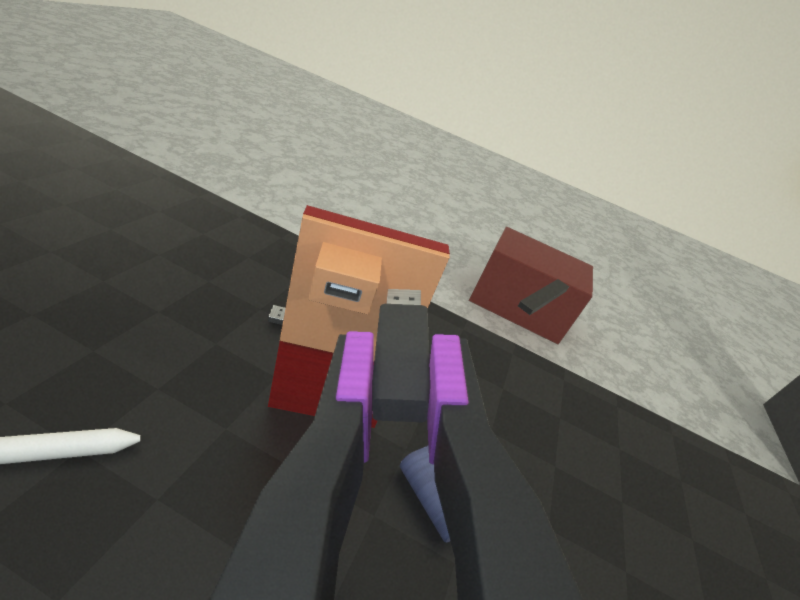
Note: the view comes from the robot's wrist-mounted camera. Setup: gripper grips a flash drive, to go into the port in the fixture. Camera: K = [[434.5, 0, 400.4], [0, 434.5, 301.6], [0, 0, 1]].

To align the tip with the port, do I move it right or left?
Left
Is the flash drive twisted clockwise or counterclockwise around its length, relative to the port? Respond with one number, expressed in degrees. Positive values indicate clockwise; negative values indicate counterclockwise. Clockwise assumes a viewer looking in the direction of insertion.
-15
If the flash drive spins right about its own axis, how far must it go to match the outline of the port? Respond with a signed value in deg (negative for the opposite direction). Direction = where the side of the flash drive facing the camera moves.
15
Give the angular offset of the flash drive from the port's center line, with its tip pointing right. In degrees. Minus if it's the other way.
1
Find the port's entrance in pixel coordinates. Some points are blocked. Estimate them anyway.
(343, 291)
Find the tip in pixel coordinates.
(404, 294)
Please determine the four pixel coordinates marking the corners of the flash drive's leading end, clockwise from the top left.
(387, 288), (421, 289), (420, 299), (387, 298)
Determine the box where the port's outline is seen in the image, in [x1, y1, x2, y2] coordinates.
[324, 282, 361, 301]
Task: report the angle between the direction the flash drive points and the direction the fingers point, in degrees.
1°
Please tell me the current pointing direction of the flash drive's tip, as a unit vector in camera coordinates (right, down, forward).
[0.03, -0.60, 0.80]
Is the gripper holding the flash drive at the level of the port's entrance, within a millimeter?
Yes
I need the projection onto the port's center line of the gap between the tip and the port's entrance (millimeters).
0 mm
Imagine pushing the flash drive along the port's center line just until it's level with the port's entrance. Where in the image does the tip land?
(404, 293)
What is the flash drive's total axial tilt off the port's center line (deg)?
1°
